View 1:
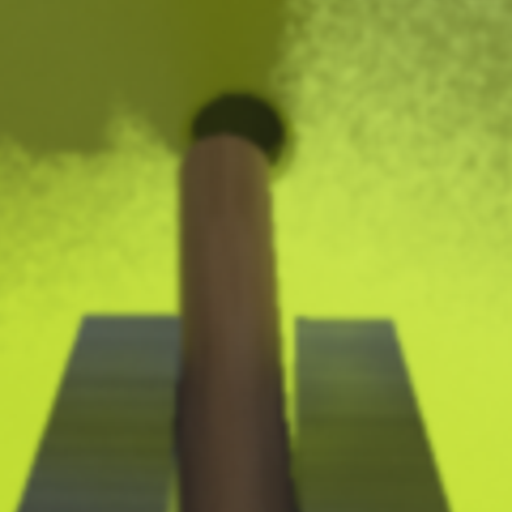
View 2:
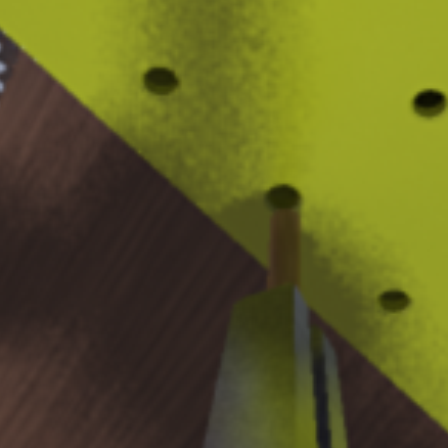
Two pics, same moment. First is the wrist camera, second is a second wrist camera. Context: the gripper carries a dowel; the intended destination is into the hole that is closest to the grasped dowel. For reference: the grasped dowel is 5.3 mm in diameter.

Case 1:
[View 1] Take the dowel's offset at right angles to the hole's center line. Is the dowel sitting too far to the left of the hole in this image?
Yes

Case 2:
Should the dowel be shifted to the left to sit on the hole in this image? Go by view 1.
No

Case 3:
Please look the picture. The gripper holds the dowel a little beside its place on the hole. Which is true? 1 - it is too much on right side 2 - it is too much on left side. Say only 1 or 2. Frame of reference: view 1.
2

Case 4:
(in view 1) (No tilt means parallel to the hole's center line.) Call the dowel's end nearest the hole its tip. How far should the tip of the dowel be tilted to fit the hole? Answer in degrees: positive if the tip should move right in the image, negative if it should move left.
+2°
